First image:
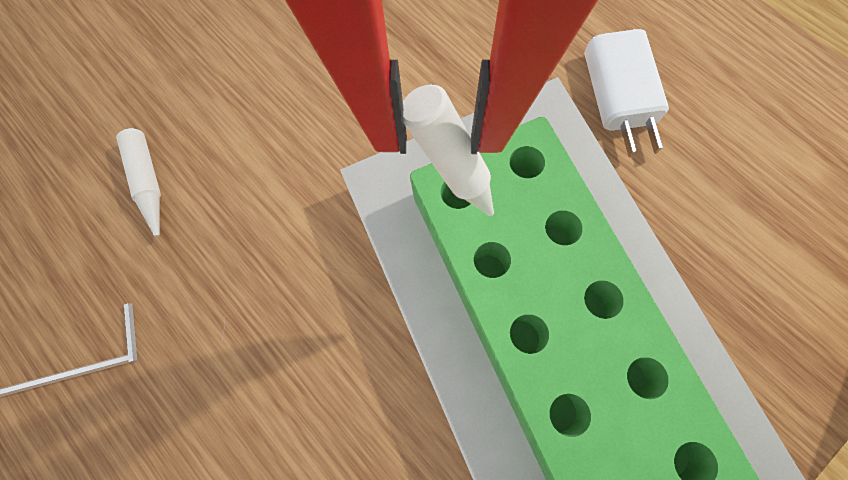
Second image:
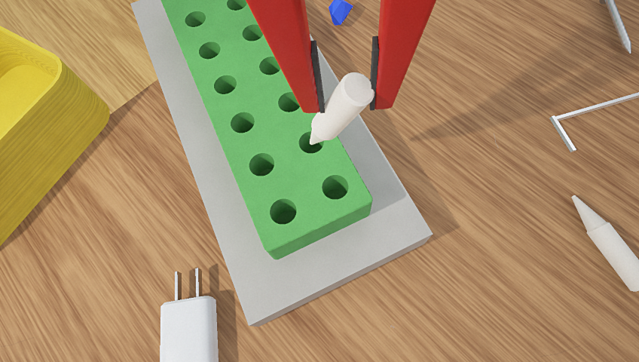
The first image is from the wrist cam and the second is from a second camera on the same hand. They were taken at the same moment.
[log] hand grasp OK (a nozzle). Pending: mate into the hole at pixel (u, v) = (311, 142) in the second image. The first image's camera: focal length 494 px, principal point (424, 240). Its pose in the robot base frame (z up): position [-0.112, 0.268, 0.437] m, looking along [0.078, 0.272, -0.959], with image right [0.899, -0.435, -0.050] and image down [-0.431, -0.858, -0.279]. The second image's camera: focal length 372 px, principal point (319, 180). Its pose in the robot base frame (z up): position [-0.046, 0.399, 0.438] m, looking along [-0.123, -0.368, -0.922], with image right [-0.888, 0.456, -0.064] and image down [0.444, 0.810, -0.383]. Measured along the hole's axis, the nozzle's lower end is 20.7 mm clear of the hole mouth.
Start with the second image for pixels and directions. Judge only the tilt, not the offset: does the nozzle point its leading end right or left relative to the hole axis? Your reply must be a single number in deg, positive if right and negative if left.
-19

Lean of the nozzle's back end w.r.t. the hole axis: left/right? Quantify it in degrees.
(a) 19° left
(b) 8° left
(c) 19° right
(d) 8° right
c

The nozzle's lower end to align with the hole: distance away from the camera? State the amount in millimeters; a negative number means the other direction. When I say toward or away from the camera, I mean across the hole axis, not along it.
+11.7

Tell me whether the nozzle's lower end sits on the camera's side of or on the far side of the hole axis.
camera's side

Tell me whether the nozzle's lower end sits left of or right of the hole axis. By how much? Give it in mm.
right, 0.2 mm

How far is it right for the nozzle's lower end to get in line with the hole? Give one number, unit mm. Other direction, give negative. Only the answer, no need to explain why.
-0.2

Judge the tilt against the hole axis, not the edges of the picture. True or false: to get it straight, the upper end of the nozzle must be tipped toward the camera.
False
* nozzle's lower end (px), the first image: (490, 213)
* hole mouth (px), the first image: (492, 259)
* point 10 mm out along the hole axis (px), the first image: (494, 253)
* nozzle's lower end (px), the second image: (311, 142)
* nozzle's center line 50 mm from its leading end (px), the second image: (347, 100)
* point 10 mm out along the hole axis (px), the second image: (309, 133)
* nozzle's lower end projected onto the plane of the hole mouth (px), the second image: (314, 160)
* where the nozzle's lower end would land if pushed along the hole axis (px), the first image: (486, 230)
